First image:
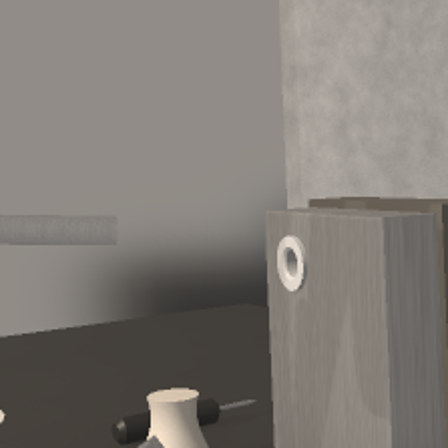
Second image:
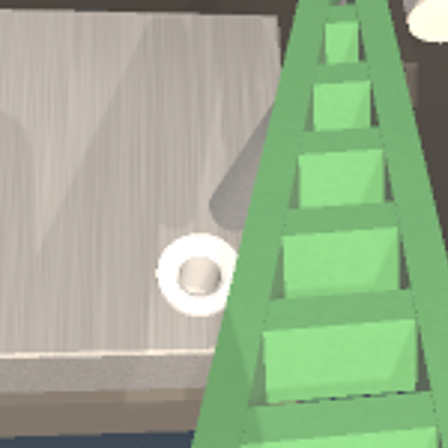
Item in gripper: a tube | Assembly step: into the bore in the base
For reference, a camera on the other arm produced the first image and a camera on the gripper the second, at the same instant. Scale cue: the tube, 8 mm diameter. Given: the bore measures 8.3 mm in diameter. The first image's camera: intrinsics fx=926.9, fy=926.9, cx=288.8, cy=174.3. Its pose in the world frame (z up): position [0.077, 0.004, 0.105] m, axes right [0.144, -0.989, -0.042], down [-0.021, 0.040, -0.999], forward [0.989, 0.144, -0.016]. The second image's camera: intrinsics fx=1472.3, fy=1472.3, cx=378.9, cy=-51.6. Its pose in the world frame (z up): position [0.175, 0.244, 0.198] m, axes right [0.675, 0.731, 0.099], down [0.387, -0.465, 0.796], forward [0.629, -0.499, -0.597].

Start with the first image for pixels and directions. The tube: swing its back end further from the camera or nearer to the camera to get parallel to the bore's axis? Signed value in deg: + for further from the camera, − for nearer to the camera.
-9
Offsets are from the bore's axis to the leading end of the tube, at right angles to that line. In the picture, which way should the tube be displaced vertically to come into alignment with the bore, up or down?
Down
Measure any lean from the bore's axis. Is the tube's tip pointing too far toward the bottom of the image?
Yes
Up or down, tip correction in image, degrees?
Up 5°
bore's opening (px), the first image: (289, 263)
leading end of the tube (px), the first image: (115, 230)
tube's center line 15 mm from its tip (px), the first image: (60, 230)
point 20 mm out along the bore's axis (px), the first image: (229, 269)
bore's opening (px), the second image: (200, 272)
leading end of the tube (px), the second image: (233, 207)
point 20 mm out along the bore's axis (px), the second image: (210, 225)
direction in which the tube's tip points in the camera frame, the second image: [-0.35, 0.53, 0.77]
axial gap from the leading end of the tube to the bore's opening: 54 mm
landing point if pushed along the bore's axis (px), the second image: (202, 341)
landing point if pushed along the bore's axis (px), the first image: (287, 217)
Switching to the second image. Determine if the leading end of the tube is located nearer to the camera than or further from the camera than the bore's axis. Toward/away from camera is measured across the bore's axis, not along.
nearer
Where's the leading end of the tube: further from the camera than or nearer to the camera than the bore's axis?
nearer
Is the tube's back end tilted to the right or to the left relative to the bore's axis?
right
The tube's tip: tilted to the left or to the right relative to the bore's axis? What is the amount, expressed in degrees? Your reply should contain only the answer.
left, 10 deg
